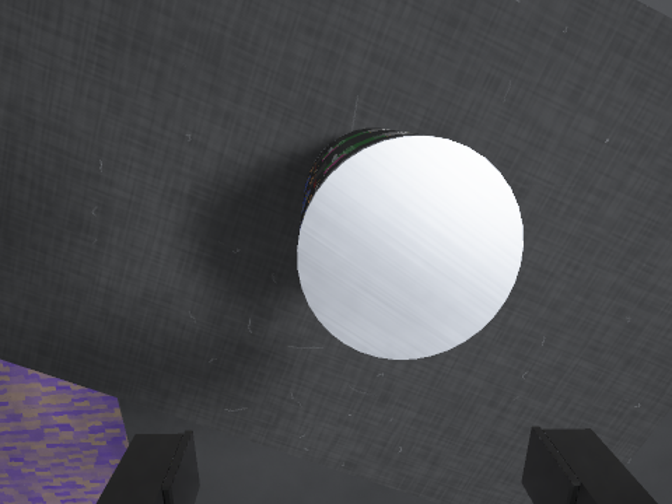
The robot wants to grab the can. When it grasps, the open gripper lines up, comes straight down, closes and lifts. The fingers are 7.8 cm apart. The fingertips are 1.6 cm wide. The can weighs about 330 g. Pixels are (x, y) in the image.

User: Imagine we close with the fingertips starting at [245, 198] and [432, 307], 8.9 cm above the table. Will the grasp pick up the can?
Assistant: No
